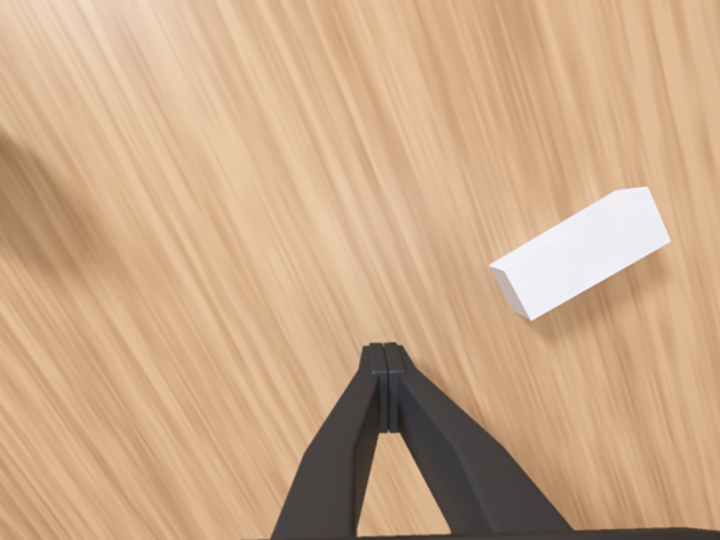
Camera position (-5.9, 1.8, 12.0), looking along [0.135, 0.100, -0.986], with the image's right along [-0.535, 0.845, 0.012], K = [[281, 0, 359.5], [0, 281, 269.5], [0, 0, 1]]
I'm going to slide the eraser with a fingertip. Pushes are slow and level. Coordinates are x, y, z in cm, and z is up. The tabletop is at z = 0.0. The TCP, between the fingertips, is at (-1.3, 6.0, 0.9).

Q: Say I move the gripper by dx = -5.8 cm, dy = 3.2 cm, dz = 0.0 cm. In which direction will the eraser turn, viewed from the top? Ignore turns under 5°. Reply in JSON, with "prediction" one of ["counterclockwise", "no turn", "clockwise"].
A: {"prediction": "no turn"}

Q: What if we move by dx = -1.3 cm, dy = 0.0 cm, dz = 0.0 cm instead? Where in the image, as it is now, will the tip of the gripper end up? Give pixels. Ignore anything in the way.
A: (399, 345)
